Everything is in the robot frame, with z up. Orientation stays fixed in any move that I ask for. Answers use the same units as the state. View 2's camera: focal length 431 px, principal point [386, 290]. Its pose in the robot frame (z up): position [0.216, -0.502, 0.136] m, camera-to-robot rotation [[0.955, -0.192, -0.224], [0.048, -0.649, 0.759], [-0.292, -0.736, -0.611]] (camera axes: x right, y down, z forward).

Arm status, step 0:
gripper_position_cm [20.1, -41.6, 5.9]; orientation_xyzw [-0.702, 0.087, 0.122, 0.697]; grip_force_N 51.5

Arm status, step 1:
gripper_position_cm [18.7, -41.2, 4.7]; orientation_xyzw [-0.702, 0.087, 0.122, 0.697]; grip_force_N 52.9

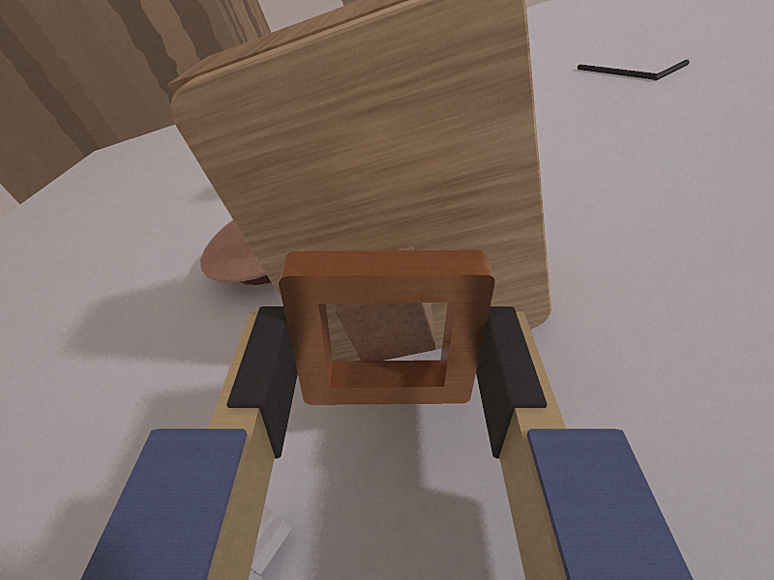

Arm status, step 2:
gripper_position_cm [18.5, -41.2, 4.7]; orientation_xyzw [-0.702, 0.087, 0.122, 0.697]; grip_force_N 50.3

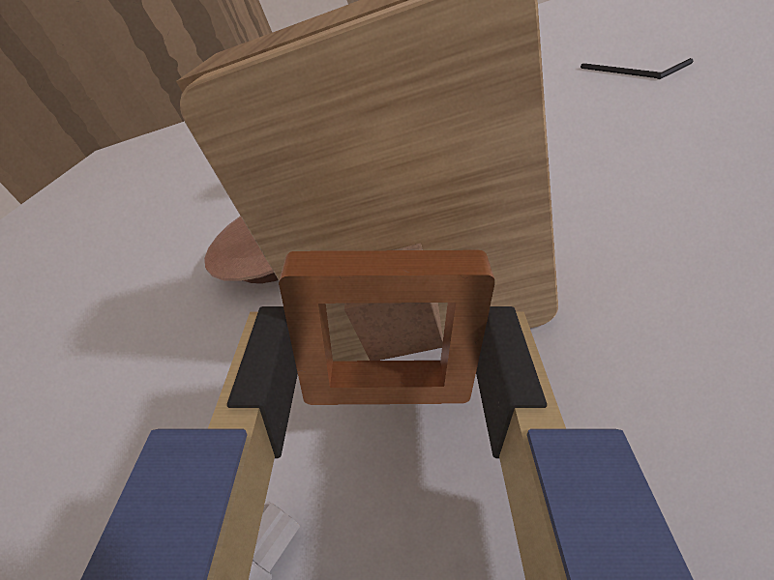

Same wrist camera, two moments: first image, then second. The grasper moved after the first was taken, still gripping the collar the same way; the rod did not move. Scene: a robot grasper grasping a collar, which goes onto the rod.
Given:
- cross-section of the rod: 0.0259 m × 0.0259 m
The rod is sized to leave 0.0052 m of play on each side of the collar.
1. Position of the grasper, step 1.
[18.7, -41.2, 4.7]

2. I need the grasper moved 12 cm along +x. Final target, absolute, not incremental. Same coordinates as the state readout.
[30.5, -41.2, 4.7]
